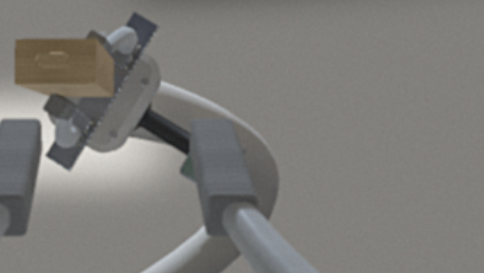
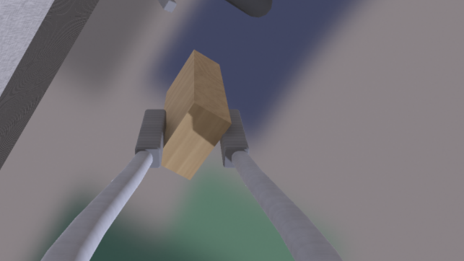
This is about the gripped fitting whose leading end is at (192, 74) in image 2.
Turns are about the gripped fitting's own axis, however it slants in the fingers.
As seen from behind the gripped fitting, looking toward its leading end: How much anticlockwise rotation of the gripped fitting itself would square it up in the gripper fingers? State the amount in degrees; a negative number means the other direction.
32
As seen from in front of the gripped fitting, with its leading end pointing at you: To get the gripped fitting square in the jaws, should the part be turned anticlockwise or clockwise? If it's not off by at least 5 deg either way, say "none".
clockwise
